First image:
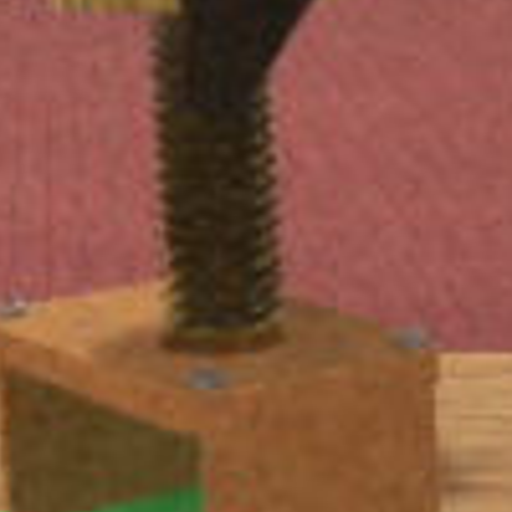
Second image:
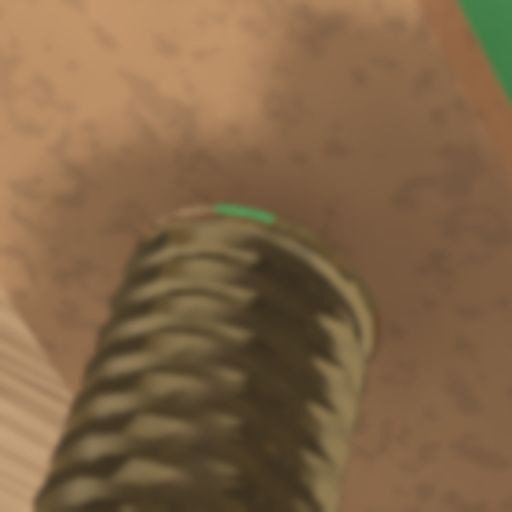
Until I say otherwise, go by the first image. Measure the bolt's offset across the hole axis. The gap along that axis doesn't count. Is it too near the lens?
No
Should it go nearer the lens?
Yes
